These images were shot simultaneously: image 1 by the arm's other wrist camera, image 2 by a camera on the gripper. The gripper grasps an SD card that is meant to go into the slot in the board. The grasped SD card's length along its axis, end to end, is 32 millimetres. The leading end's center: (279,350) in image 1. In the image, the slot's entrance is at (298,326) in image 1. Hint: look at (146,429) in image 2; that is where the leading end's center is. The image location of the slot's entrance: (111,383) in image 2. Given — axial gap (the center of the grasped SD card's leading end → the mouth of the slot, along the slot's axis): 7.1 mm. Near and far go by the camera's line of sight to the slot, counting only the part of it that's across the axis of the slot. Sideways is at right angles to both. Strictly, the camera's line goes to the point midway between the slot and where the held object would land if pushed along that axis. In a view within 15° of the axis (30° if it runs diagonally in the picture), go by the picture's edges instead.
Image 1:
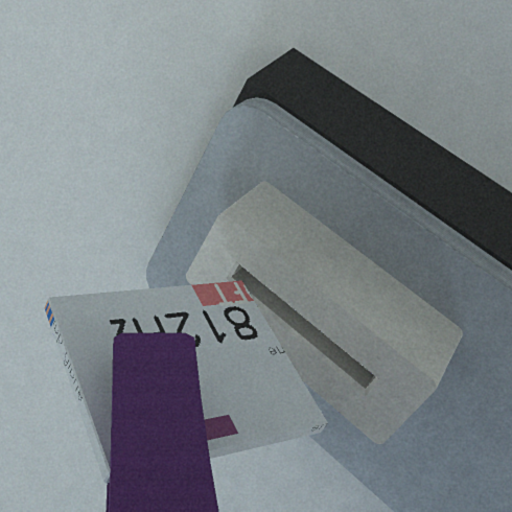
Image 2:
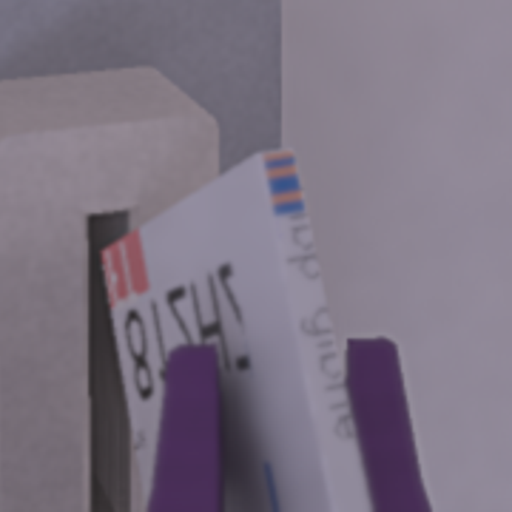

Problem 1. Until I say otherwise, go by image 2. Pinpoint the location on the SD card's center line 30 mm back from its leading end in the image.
(311,388)
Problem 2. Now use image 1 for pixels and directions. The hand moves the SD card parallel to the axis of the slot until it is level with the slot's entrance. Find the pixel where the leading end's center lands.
(300,325)
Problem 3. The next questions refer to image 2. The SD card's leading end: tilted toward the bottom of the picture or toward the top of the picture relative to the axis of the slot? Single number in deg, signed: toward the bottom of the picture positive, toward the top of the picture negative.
+29.0
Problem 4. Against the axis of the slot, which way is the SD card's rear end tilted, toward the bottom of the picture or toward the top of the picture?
Up
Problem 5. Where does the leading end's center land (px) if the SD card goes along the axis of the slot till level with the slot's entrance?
(117,384)
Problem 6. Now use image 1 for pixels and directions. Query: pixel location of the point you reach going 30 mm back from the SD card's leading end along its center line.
(88,379)
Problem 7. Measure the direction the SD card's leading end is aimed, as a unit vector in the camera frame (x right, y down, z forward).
[0.86, 0.05, 0.51]
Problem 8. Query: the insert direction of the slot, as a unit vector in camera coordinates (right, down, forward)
[0.59, -0.29, 0.76]
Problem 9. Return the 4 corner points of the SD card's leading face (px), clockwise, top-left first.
(242,280), (329,423), (321,432), (237,289)
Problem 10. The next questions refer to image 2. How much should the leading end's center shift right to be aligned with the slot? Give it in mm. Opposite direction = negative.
-0.5
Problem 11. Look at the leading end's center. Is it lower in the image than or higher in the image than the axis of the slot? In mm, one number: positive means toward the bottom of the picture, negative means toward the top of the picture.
+0.1
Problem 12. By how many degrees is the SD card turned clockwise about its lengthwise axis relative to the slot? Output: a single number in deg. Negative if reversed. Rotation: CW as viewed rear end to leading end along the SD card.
-1.9
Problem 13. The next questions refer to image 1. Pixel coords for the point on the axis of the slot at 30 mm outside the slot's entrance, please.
(189,456)
